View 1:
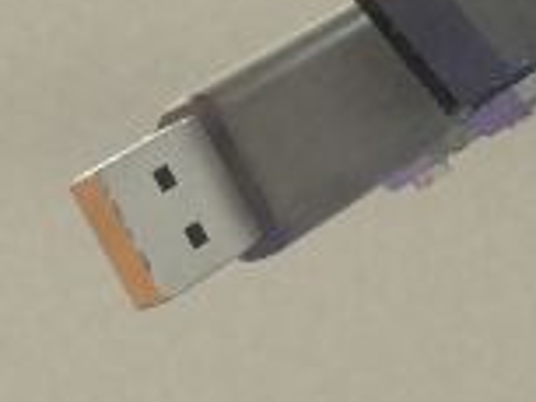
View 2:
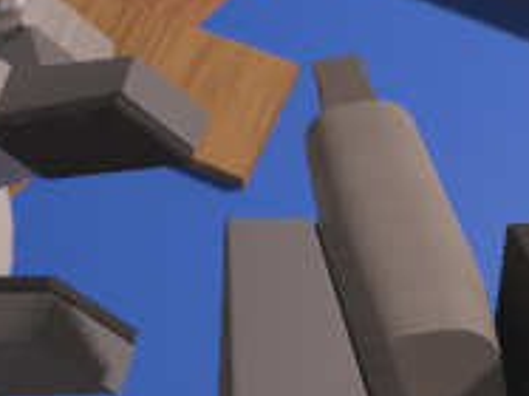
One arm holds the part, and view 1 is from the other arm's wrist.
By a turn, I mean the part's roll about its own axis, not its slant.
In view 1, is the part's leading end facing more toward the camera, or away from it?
toward
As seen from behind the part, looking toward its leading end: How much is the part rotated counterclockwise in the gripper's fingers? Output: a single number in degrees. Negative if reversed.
13
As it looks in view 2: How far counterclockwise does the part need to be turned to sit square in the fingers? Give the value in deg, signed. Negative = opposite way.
-13
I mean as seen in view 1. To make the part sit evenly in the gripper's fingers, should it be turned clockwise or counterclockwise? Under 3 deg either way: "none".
counterclockwise
